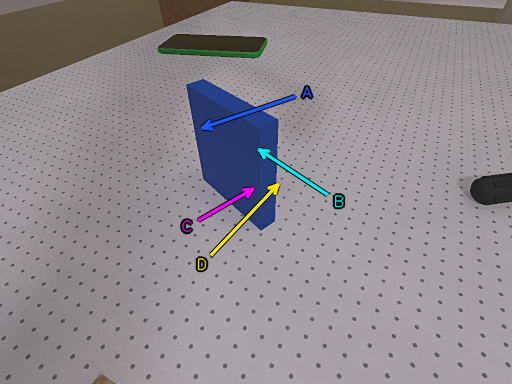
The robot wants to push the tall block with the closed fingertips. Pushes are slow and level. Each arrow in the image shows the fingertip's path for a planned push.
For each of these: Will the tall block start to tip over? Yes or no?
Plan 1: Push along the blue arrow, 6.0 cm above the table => Yes
